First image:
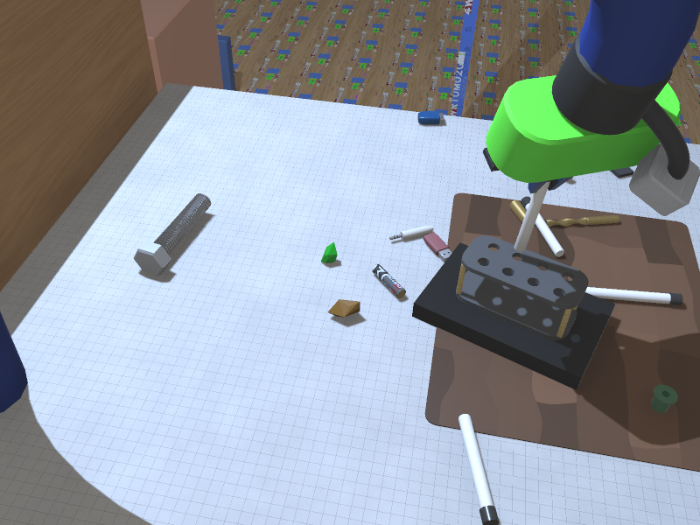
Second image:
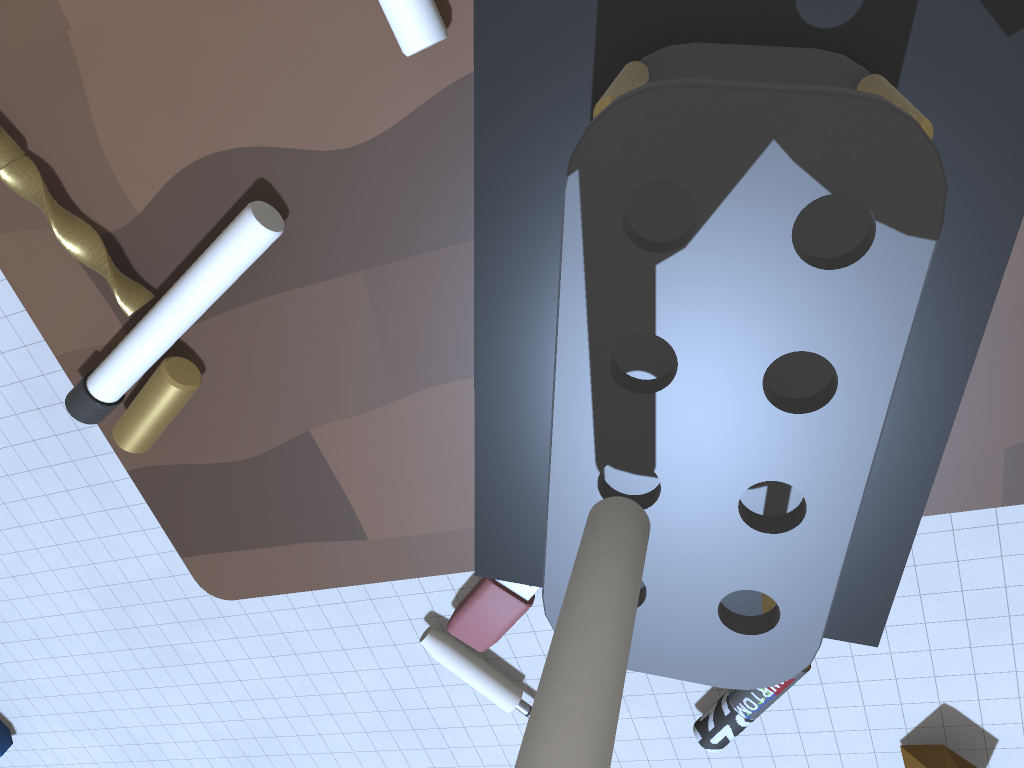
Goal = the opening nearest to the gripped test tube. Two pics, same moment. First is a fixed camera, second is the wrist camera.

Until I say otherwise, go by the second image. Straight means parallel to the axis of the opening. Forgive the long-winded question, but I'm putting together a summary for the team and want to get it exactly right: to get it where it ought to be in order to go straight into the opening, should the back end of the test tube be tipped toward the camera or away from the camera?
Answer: Away

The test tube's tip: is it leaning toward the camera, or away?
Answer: away

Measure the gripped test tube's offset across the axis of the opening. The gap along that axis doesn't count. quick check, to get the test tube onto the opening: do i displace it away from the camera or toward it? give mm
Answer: toward the camera, 0.7 mm
